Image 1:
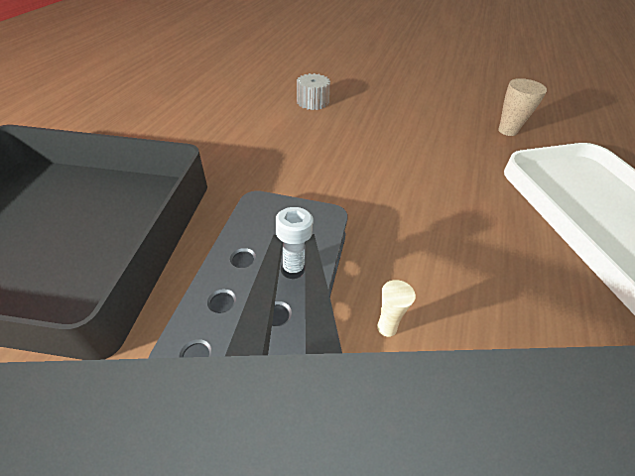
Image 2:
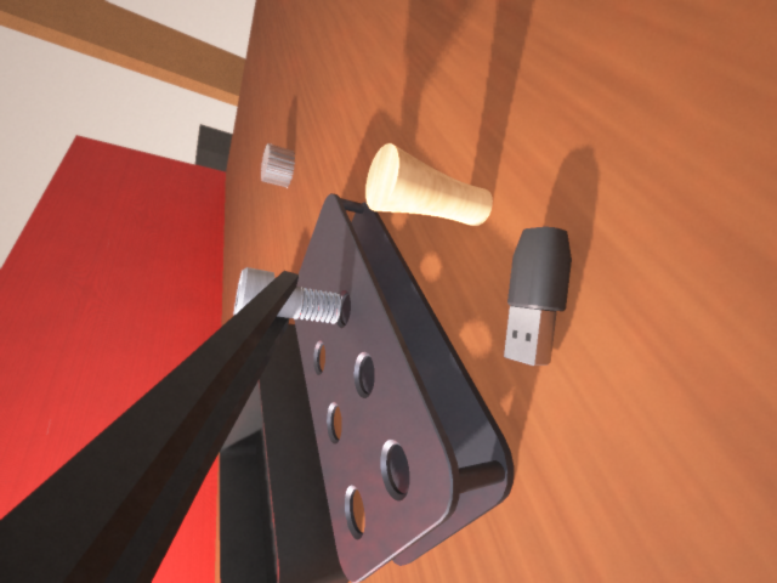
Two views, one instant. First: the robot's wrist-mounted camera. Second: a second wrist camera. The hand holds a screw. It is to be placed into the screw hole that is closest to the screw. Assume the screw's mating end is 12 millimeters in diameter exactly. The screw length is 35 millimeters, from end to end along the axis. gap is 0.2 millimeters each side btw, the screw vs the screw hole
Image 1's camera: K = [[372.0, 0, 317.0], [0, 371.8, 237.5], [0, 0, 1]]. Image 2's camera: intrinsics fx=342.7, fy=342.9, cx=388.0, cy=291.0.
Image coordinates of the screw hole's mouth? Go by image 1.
(293,268)

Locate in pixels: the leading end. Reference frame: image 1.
(293,265)

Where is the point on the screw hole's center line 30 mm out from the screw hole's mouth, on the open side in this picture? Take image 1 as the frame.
(292,231)

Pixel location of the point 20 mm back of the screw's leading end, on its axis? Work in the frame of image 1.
(293,239)

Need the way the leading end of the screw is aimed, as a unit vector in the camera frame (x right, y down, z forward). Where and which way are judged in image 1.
[-0.06, 0.74, 0.67]

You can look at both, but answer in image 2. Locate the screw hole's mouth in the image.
(342,309)

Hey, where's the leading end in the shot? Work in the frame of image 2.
(336,308)

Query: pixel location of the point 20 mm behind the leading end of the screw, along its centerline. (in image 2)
(283,300)

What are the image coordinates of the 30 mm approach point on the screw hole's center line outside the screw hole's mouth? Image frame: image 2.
(261,302)

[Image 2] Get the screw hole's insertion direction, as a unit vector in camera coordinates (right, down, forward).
[0.86, 0.10, 0.51]

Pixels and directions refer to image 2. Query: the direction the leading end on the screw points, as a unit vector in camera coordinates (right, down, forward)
[0.88, 0.17, 0.45]

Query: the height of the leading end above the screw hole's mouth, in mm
2.6

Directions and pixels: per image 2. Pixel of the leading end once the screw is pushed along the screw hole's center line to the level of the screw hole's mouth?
(342,309)

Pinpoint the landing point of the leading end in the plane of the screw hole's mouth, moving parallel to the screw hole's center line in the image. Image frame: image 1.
(293,268)

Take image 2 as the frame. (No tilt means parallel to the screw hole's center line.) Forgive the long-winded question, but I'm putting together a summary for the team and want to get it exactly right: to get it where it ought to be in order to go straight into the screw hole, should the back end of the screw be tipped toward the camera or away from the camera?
Toward

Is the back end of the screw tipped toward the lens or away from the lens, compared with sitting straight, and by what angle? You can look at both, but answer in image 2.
Away from the lens, 4°

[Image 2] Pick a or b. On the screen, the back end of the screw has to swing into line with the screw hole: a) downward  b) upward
a
